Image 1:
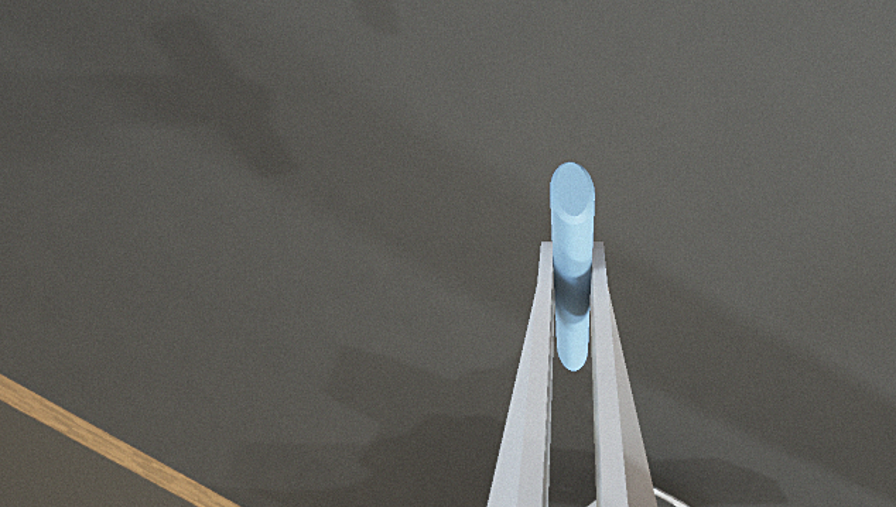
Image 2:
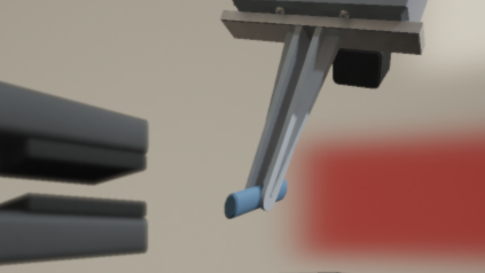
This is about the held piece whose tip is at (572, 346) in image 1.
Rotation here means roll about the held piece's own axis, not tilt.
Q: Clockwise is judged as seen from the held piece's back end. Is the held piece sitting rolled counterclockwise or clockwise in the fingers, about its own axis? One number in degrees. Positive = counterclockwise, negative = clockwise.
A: 4
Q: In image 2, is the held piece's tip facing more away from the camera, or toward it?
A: toward
